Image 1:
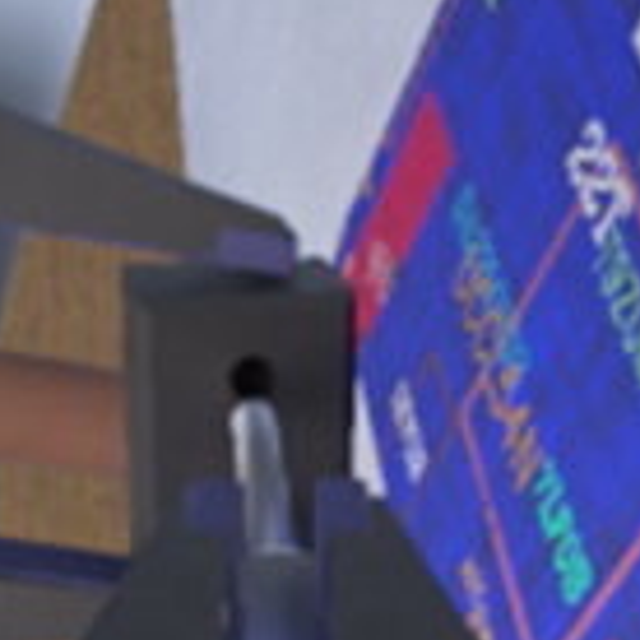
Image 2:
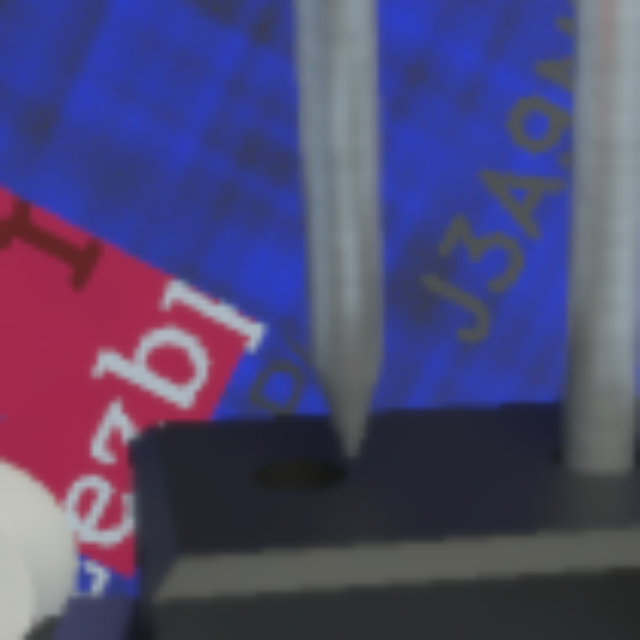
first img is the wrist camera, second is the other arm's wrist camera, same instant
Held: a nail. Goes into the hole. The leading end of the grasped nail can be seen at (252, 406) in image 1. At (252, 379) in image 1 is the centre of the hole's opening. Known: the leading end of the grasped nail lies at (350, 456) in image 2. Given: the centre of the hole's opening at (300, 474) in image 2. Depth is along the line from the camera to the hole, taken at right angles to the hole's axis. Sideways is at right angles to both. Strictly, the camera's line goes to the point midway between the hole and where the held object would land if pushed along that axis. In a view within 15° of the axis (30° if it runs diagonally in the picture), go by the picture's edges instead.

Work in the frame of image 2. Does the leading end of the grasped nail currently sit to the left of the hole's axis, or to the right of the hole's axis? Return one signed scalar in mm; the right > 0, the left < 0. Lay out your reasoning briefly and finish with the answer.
Tip at (350, 456), hole at (300, 474)
Gap along the axis ≈ 1.3 mm
Pushed straight in, it lands at (350, 473)
Its miss has a component of 50.0 px to the right
Scale that way ≈ 14.27 px/mm
Offset = 50.0 / 14.27 = 3.5 mm
Answer: 3.5

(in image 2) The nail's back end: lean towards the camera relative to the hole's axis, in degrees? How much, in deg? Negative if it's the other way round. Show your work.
If it were straight, the nail would be seen about 70° from end-on
It's seen about 63° from end-on
Its back end leans 70 - 63 = 7° nearer to the camera, so its tip points further from the camera
Answer: 7

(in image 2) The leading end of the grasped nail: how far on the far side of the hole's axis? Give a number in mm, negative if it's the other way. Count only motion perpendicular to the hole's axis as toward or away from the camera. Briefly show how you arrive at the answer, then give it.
Image 2: tip at (350, 456), hole at (300, 474)
Image 1: tip at (252, 406), hole at (252, 379)
Let g be the gap along the axis, d the offset away from image 2's camera, and s the offset to the right in image 2
s ≈ 3.5 mm
In image 2 it looks 1.3 mm out along the axis: 0.94 g + 0.35 d = 1.3
In image 1 it looks -1.9 mm across the axis (right is positive): 0.8 d - 0.59 s = -1.9
Solving: g = 1.3 mm, d = 0.2 mm
Answer: 0.2
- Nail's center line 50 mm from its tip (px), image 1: (265, 517)
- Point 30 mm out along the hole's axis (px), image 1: (289, 441)
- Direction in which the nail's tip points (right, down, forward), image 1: [0.00, -0.31, 0.95]
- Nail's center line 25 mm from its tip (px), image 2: (338, 106)
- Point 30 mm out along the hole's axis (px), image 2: (288, 36)
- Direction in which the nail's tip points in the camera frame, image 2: [0.00, 0.85, 0.53]
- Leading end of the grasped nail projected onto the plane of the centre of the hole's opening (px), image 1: (251, 404)

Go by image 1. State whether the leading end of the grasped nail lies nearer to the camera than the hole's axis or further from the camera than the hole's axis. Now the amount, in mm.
Further, 3.0 mm

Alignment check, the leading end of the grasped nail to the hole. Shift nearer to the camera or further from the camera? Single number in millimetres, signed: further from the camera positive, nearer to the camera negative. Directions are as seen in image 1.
-3.0
